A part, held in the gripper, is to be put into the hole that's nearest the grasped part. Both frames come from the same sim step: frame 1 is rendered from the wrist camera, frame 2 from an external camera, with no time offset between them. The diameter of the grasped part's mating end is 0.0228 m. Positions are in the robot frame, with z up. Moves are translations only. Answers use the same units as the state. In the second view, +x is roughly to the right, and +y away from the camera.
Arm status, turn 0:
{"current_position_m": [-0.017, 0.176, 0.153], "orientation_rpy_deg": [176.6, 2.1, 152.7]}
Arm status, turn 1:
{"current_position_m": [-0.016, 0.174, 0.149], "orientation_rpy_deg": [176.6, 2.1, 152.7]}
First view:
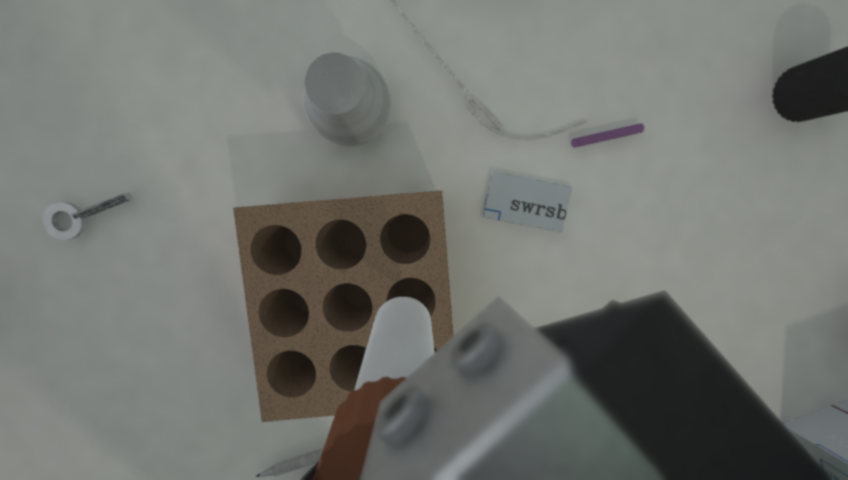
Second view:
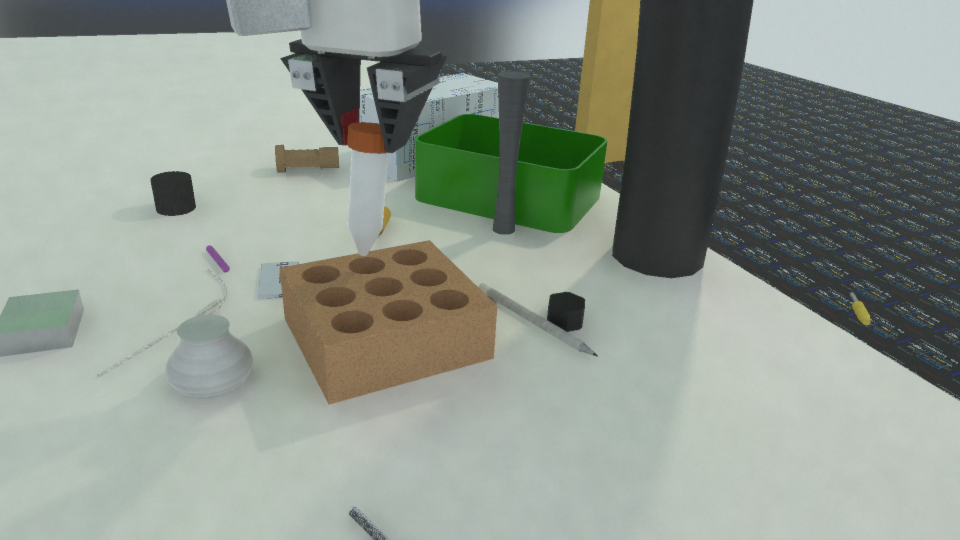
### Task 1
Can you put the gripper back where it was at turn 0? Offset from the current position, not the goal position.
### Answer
[-0.001, 0.002, 0.004]
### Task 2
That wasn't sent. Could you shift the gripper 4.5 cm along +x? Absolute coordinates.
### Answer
[0.029, 0.174, 0.149]
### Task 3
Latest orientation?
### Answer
[176.6, 2.1, 152.7]
